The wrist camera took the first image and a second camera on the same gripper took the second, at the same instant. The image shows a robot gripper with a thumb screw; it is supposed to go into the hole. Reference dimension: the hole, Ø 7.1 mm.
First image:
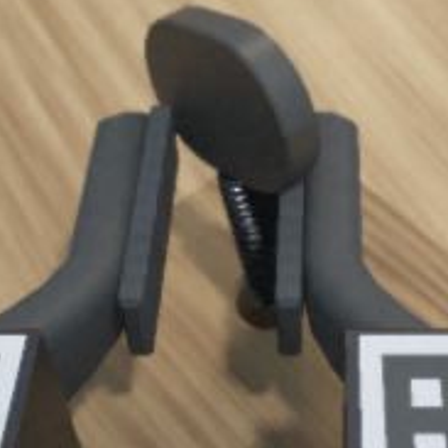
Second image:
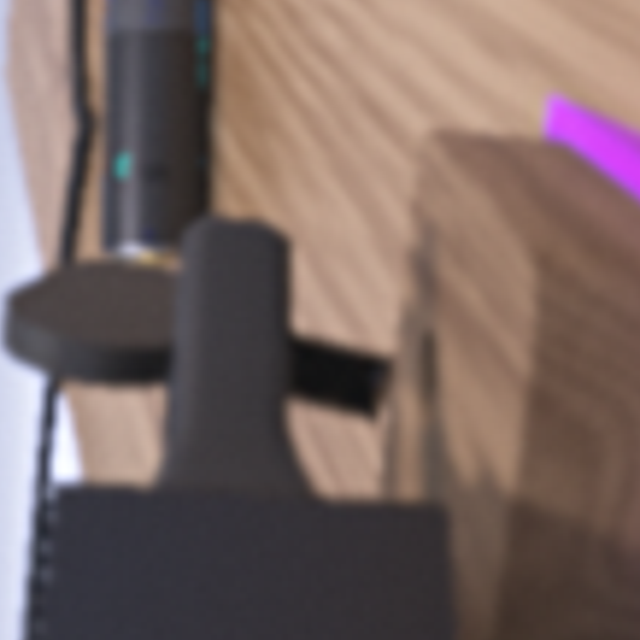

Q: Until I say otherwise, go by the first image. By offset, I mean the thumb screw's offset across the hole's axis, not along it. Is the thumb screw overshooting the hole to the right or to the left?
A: right
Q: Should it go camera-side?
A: No.
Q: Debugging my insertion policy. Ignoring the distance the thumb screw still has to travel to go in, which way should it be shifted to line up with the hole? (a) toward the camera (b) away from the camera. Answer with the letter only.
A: b
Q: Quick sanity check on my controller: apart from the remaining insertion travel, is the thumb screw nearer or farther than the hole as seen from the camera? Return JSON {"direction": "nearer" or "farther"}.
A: {"direction": "nearer"}
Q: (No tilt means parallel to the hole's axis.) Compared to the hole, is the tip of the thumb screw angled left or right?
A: Right.
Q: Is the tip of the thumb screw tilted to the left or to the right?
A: The tip is tilted to the right.
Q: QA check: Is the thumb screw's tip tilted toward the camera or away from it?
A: The tip is tilted 19° toward the camera.
